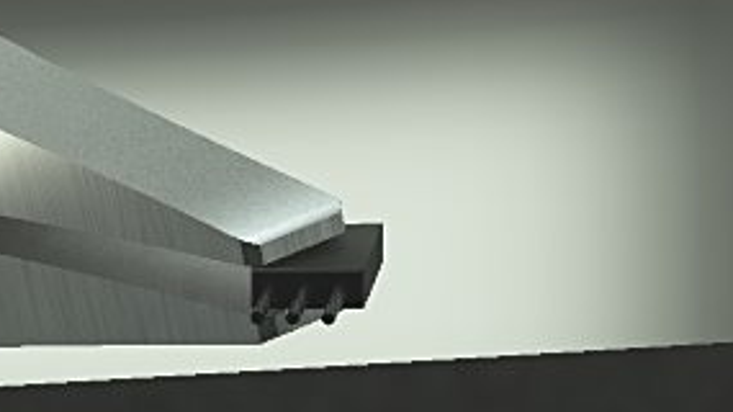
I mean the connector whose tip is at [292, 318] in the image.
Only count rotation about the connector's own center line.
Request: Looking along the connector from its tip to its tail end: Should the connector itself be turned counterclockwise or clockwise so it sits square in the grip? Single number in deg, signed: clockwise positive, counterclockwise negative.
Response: -10
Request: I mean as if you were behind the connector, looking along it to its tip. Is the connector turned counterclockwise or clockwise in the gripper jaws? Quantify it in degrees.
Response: 10° counterclockwise
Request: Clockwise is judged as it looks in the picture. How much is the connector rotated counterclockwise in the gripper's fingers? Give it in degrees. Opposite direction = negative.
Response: -10
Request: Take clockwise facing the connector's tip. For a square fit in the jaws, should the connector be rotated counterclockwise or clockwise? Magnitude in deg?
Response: 10° counterclockwise
